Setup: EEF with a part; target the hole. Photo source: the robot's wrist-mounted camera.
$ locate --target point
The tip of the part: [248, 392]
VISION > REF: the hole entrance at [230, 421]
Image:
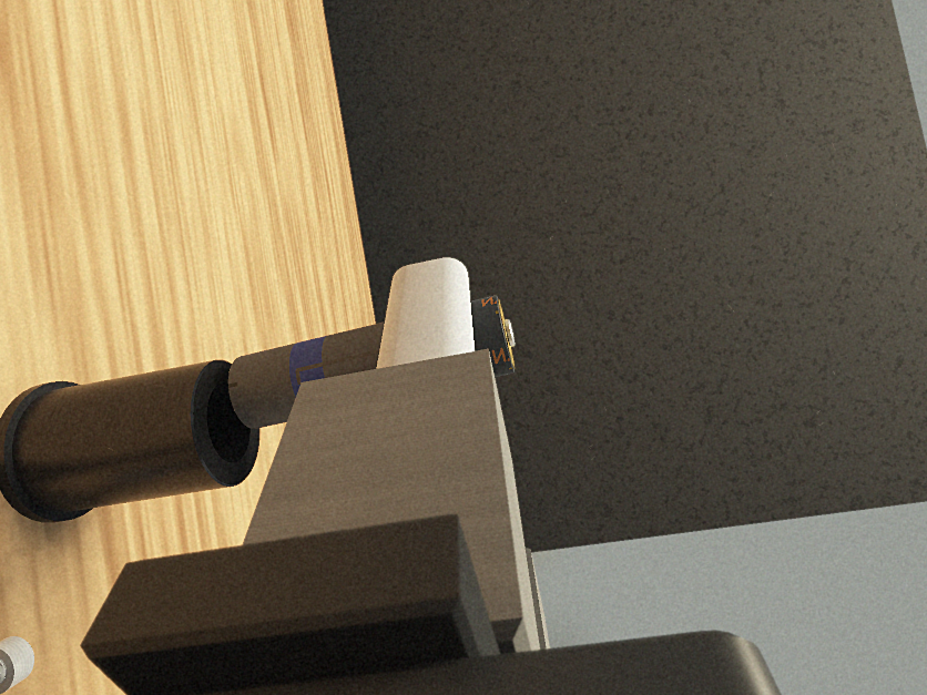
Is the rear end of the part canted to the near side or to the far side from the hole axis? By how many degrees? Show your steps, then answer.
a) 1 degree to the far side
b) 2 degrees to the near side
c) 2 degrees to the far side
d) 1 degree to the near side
If it were straight, the part would be seen about 63° from end-on
It's seen about 61° from end-on
Its rear end leans 63 - 61 = 2° to the near side, so its leading end points to the far side
=> b

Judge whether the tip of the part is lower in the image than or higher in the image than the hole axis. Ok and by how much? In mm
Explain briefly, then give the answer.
Leading end at [248, 392], hole at [230, 421]
Gap along the axis ≈ 4.7 mm
Pushed straight in, it lands at [230, 395]
Its miss has a component of 25.6 px toward the top of the picture
Scale that way ≈ 4.08 px/mm
Offset = 25.6 / 4.08 = 6.3 mm
=> Higher, 6.3 mm

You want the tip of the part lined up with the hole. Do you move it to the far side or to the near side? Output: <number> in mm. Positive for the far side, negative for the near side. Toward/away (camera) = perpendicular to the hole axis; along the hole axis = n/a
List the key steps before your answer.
Leading end at [248, 392], hole at [230, 421]
Gap along the axis ≈ 4.7 mm
Pushed straight in, it lands at [230, 395]
Its miss has a component of 4.0 px to the far side
Scale that way ≈ 2.13 px/mm
Offset = 4.0 / 2.13 = 1.9 mm
=> -1.9

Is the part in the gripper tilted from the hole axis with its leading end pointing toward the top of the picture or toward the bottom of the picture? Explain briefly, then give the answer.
Leading end at [248, 392]
50 mm back along its center line: [443, 347]
If it were straight, that would be at [446, 357]
The difference has a component of 9.9 px toward the top of the picture
At about 4.26 px/mm, that's 9.9 / 4.26 = 2.3 mm
Its rear end leans asin(2.3 / 50) = 3° that way, so its leading end points toward the bottom of the picture
=> Down

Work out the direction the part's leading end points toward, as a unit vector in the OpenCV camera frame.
[-0.96, 0.22, 0.15]

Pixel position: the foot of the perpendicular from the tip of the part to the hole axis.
[248, 418]

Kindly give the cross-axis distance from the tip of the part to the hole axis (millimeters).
6.5 mm
